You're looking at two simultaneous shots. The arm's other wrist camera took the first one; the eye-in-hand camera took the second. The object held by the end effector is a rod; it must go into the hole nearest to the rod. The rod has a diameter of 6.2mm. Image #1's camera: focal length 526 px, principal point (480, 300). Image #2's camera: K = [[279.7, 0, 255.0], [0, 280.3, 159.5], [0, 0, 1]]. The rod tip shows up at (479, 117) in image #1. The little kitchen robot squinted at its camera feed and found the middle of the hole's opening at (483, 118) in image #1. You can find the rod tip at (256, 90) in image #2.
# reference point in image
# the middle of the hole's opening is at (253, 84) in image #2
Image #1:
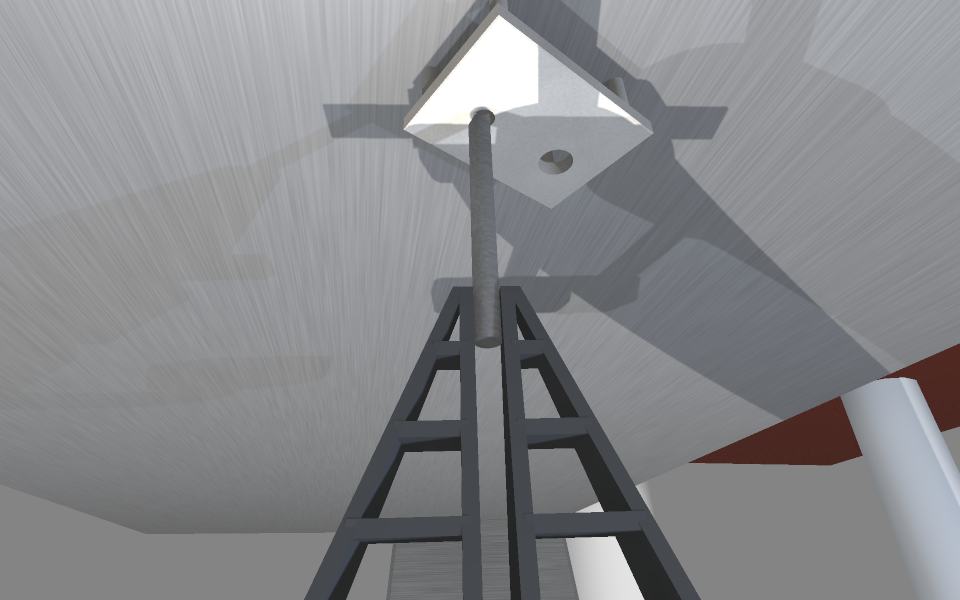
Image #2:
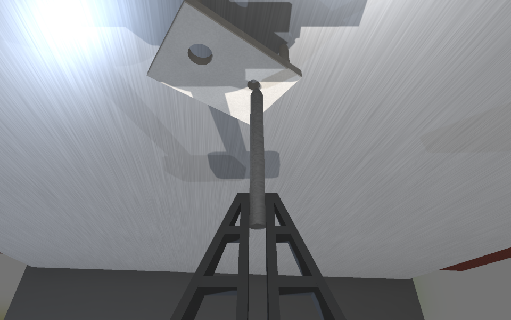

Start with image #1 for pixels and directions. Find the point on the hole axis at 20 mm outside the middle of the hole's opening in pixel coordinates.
(486, 169)

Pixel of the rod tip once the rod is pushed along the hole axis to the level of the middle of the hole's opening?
(478, 113)

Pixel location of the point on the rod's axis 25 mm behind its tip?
(481, 183)

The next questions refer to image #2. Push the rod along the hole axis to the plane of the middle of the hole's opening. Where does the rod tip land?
(256, 87)

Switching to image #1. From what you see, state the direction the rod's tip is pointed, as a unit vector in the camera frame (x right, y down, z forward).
[-0.03, -0.87, 0.50]

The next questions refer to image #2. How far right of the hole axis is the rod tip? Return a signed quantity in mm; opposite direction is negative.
2

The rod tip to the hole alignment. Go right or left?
left

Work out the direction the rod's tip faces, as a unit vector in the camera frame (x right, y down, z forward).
[0.00, -0.84, 0.55]

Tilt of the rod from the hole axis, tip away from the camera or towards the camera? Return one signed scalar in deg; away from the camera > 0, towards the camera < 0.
0

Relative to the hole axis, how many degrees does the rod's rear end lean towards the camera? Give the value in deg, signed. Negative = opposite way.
0

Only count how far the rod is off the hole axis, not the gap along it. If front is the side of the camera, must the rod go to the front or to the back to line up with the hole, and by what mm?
To the front, 2 mm.

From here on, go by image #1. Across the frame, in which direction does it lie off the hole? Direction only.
left

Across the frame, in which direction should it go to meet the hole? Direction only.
right
